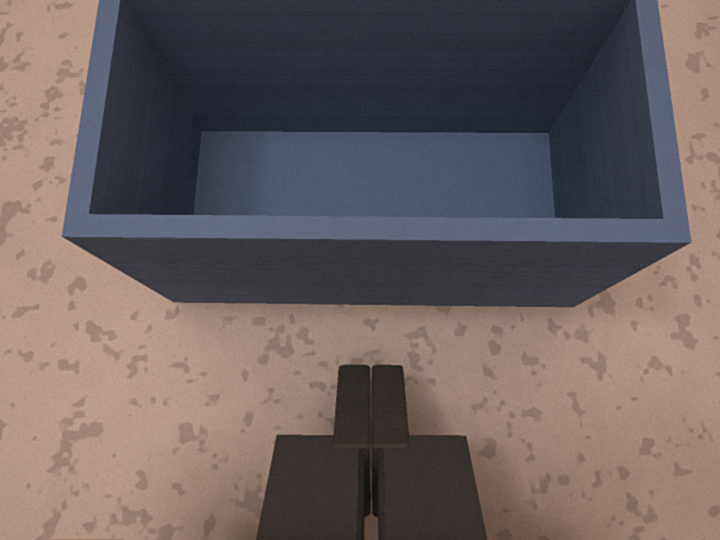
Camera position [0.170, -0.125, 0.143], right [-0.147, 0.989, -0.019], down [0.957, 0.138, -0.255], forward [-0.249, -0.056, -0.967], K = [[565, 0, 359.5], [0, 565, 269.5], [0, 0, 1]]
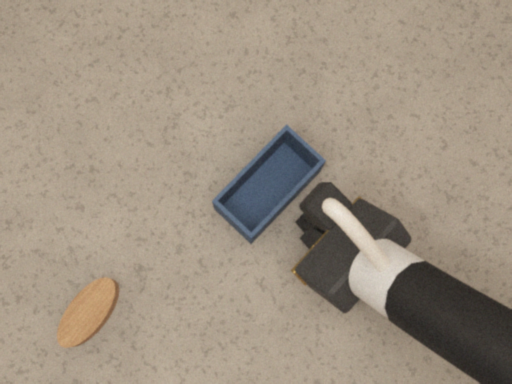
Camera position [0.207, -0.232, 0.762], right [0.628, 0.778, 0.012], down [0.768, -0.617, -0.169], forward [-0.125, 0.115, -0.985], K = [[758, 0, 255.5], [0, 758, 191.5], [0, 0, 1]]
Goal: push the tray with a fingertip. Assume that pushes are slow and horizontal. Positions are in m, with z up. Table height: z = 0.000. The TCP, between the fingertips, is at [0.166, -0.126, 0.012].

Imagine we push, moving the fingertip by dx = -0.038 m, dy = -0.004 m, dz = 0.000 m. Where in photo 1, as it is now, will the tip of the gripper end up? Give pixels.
[378, 236]

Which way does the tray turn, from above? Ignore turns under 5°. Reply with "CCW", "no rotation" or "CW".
no rotation

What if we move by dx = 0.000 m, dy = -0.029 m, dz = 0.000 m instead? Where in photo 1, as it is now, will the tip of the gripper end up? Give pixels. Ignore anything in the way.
[245, 379]

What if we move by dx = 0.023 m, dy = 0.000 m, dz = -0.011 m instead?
[356, 500]

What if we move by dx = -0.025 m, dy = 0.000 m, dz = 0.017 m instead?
[388, 272]

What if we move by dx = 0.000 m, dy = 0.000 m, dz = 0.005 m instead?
[371, 397]
